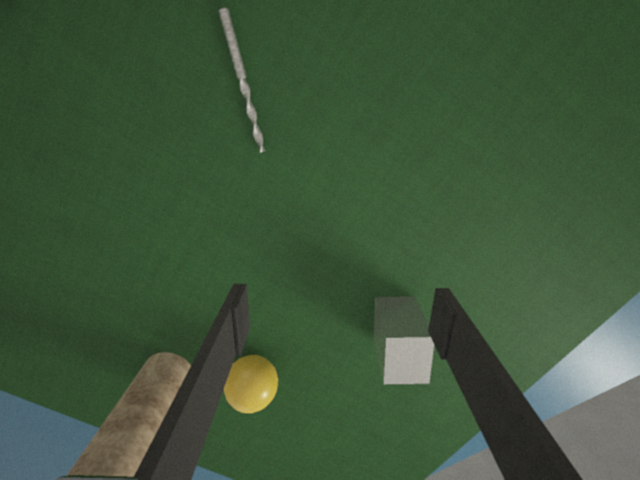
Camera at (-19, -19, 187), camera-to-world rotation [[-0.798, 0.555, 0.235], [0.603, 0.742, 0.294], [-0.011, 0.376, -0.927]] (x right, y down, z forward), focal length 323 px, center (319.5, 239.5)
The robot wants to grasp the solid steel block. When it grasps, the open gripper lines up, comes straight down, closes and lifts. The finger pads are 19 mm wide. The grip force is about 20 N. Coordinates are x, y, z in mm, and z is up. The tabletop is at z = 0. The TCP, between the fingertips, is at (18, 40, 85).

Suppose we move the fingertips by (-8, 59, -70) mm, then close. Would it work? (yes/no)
yes

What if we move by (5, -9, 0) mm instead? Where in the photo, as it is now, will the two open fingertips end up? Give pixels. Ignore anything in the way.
(222, 295) and (407, 299)

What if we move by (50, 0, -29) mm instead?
(186, 324) and (324, 327)

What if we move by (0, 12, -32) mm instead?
(280, 285) and (423, 288)
